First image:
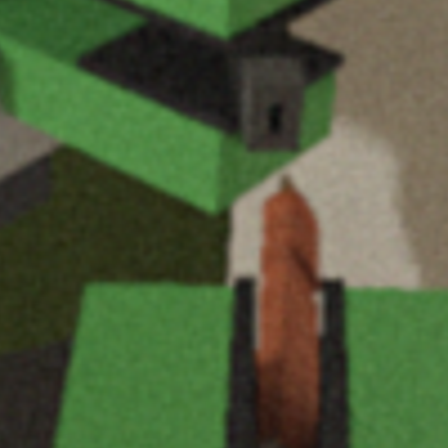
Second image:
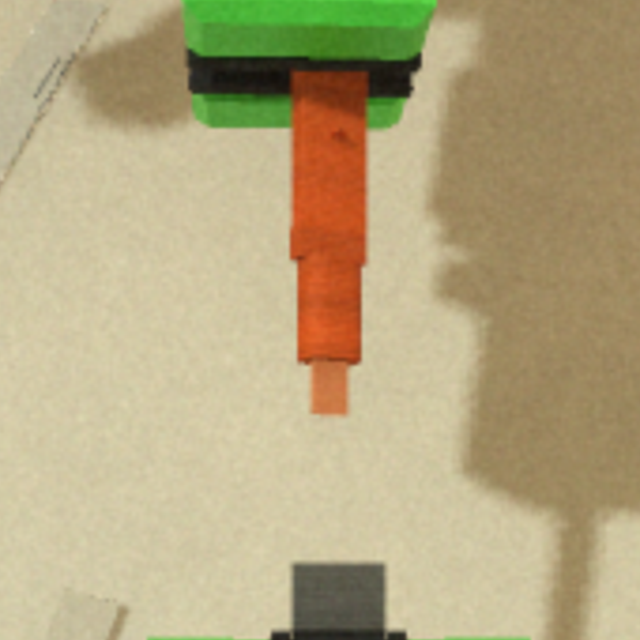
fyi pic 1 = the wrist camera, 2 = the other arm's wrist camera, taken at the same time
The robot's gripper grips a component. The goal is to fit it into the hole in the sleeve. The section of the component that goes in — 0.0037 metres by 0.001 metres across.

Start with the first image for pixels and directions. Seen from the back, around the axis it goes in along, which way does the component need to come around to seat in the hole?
Clockwise

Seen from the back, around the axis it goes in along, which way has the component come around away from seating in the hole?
Counterclockwise

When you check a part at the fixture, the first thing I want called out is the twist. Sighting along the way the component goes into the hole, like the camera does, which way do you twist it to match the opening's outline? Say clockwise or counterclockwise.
clockwise

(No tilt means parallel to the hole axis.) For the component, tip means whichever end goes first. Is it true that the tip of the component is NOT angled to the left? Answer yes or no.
yes

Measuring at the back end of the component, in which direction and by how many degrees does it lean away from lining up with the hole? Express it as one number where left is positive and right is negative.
+8°

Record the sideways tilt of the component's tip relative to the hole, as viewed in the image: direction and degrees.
Right, 8°

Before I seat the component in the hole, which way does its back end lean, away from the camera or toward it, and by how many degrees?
Toward the camera, by 2 degrees.

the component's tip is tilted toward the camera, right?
no

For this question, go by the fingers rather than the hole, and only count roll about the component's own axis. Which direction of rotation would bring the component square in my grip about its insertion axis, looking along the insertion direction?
Clockwise

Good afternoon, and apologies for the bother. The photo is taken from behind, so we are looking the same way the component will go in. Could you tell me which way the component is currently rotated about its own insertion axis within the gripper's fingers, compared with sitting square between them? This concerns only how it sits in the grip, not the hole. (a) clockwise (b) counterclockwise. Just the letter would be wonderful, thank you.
b

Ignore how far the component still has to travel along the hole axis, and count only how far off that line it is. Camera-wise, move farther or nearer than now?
Farther

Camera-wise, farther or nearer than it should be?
Nearer

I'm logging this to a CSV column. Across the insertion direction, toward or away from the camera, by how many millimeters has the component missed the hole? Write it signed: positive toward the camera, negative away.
1.0
